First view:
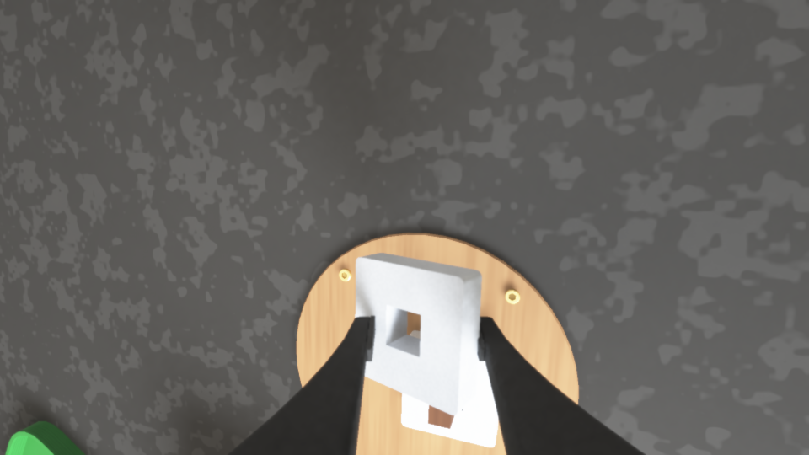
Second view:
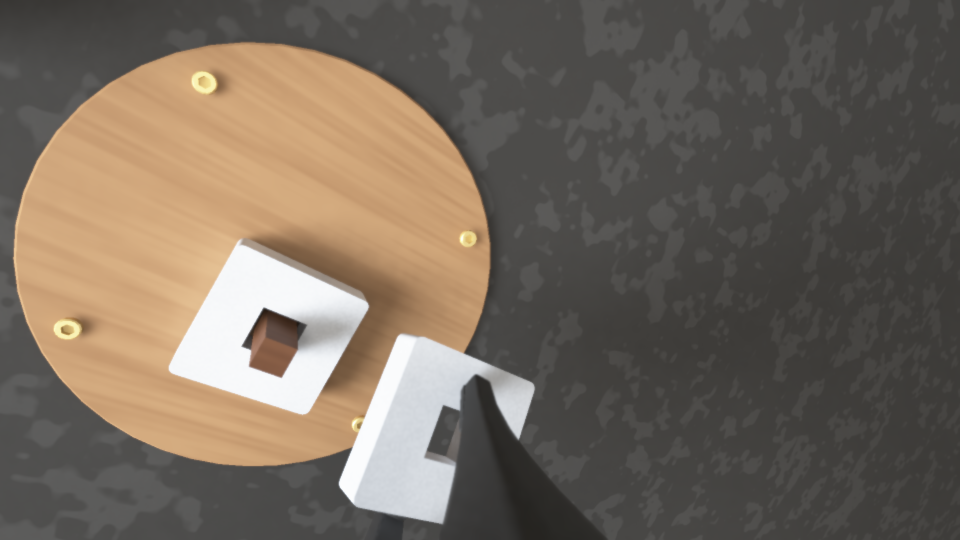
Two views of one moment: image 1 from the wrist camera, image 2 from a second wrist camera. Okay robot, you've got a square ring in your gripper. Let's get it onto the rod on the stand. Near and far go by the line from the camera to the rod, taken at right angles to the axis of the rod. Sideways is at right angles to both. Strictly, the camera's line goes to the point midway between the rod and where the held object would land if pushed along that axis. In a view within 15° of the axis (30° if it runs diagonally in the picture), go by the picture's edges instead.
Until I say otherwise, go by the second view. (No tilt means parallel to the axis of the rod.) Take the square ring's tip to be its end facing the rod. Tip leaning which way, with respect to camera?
Away from the camera.

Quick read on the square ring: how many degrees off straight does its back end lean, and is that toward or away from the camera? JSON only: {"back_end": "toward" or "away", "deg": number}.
{"back_end": "toward", "deg": 13}

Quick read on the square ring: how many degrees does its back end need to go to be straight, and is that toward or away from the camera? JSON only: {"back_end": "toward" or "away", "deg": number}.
{"back_end": "away", "deg": 13}

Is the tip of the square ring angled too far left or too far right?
Too far left

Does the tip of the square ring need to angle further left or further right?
Further right

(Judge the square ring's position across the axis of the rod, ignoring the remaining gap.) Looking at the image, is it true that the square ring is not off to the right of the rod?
No

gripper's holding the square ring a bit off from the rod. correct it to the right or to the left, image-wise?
to the left

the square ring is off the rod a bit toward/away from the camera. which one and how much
away, 24.3 mm

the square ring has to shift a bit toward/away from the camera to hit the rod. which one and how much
toward, 24.3 mm

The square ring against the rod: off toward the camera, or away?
away
